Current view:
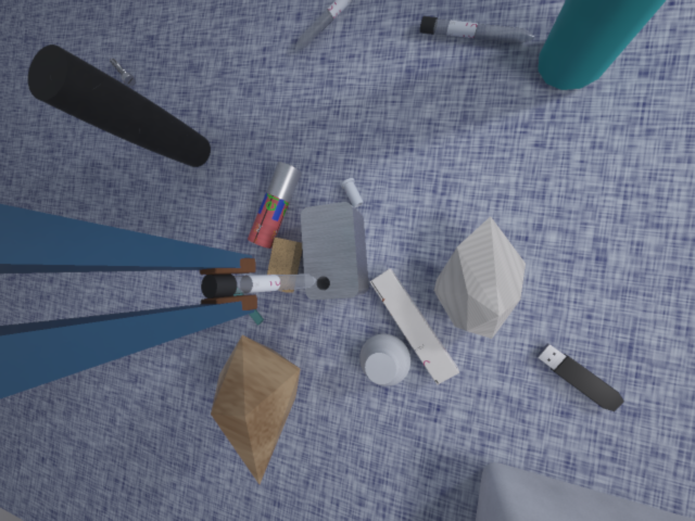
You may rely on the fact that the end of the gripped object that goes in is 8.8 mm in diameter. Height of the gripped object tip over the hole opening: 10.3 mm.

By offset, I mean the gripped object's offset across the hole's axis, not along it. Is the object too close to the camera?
No.
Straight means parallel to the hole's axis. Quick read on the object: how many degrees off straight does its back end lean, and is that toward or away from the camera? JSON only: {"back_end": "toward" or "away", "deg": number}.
{"back_end": "away", "deg": 13}
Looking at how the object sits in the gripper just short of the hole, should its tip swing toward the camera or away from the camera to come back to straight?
Its tip should swing 13° away from the camera.
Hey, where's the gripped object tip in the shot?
(315, 280)
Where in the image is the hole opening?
(323, 283)
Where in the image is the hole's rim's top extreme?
(322, 276)
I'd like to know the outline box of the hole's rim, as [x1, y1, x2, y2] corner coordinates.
[316, 276, 330, 290]
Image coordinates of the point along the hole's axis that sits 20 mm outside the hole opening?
(312, 284)
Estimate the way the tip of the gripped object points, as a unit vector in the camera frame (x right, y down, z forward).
[0.47, 0.03, 0.88]
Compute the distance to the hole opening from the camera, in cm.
21.0 cm
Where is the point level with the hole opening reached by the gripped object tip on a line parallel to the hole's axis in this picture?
(320, 280)
